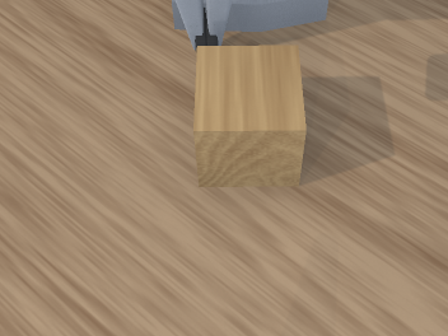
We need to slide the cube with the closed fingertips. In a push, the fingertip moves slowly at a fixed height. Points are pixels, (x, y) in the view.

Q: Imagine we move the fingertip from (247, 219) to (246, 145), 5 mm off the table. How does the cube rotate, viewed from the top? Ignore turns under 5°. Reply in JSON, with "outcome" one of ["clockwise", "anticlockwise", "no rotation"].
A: {"outcome": "no rotation"}
